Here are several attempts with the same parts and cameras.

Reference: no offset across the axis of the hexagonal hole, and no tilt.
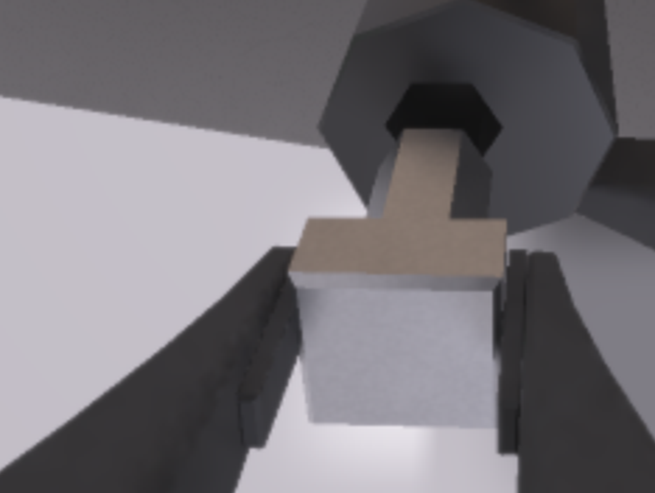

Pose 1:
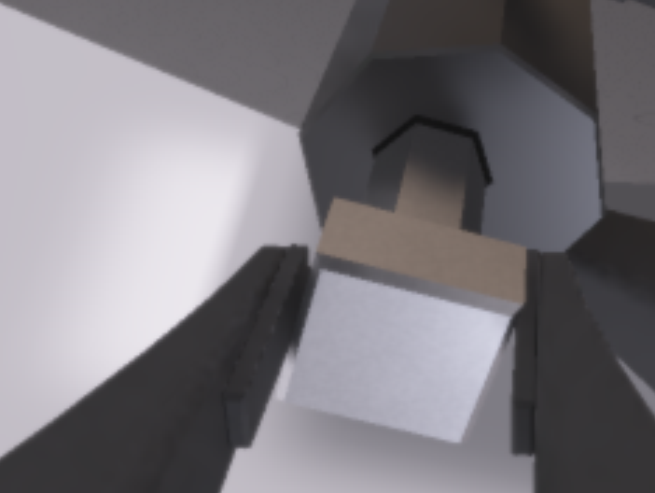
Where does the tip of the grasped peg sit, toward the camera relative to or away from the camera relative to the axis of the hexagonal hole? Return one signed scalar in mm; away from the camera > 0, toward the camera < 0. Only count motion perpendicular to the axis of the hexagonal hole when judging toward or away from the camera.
-0.4
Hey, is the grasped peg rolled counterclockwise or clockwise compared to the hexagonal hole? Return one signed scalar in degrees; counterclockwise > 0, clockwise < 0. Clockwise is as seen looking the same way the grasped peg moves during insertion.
0
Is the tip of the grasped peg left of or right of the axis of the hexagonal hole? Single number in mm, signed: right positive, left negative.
-0.1
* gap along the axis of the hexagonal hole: 0.8 mm

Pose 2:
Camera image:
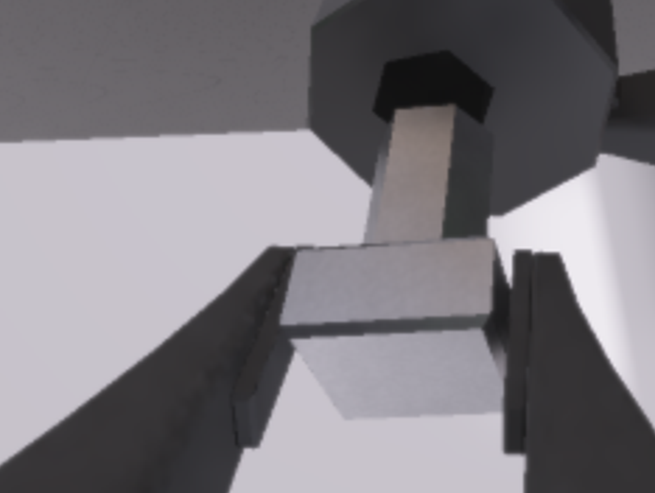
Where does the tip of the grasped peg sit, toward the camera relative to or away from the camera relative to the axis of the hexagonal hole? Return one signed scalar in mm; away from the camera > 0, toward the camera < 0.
2.5
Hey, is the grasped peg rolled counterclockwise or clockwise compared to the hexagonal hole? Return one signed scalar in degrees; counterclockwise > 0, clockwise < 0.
-6
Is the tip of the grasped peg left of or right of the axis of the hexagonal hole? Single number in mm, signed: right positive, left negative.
1.5
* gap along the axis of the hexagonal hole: 4.1 mm

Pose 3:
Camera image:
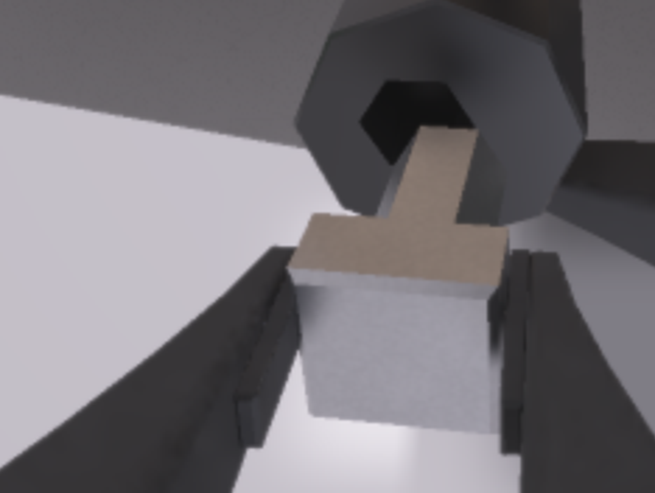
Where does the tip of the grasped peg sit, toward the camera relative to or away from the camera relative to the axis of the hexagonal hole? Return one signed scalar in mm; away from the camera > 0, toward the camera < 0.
-2.8
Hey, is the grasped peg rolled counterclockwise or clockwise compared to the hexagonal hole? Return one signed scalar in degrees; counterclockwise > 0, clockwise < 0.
1
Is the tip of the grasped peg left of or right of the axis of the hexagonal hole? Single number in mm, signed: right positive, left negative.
6.0
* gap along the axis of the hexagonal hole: 11.5 mm

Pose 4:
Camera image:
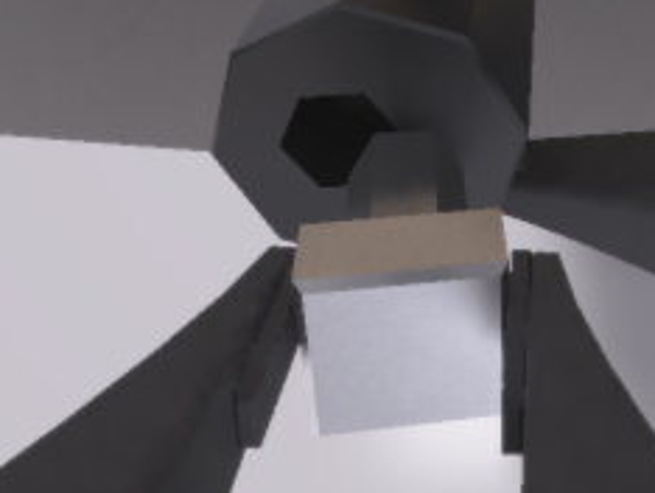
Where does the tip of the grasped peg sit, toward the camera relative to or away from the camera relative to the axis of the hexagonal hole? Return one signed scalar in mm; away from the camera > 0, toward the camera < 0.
0.9
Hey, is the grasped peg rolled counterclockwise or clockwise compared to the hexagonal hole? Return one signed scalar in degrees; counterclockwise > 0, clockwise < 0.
-6
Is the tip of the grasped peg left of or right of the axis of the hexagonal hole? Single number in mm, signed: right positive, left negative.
9.4
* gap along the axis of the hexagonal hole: 1.3 mm

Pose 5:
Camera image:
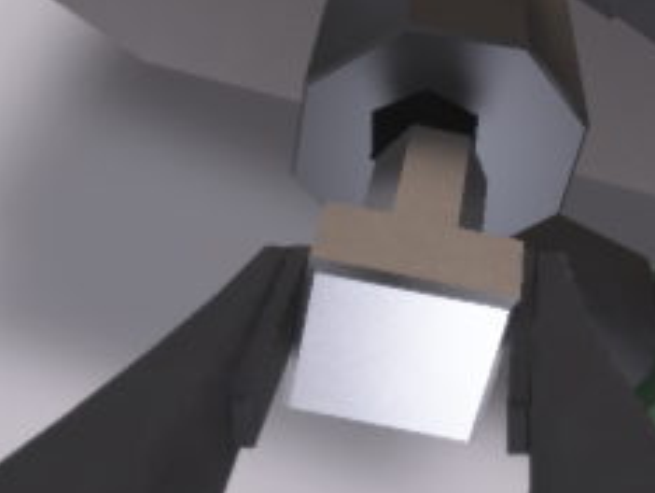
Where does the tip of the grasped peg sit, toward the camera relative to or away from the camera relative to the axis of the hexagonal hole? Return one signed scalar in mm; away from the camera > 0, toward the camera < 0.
-0.8
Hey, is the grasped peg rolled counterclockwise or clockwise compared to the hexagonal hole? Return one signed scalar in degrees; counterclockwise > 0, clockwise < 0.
22
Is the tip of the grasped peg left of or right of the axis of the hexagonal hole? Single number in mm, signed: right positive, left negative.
1.5
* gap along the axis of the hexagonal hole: 7.0 mm

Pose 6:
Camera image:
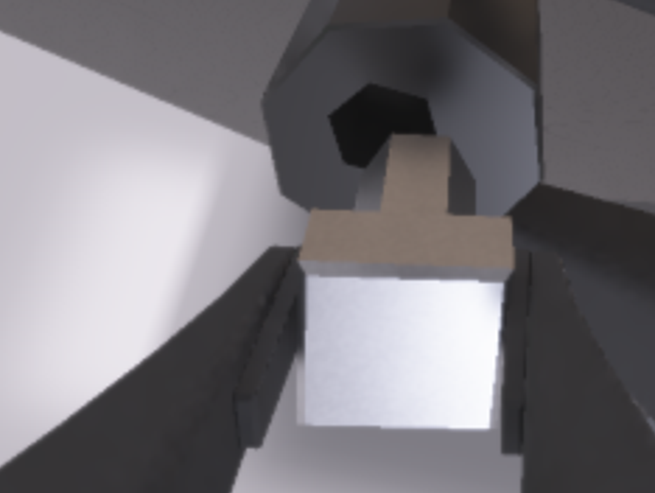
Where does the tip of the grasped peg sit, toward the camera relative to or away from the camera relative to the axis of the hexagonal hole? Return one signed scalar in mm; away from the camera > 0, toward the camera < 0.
-2.5
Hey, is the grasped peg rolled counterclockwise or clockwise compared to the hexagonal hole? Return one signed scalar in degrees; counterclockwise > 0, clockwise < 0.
13
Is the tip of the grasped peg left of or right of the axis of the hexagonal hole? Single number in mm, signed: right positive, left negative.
6.0
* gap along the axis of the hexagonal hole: 11.5 mm

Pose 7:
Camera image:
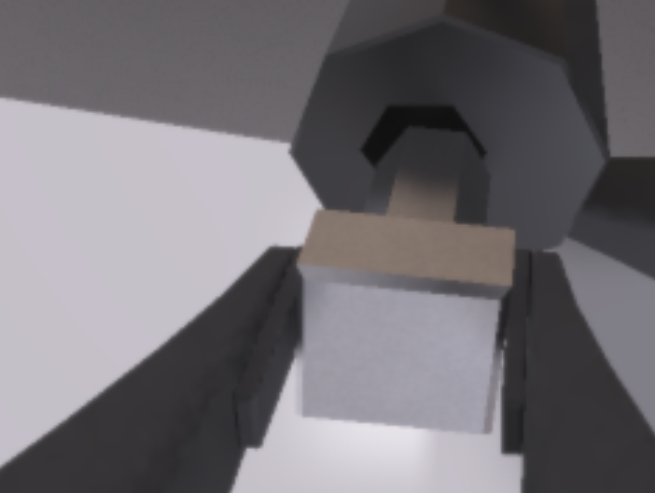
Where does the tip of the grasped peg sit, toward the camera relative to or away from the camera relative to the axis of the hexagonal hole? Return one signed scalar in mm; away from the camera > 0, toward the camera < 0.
1.5
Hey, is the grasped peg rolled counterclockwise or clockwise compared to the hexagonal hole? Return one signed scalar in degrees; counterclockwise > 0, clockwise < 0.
-6
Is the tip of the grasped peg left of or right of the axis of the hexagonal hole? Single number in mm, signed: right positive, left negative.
1.9
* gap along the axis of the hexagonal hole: 1.1 mm
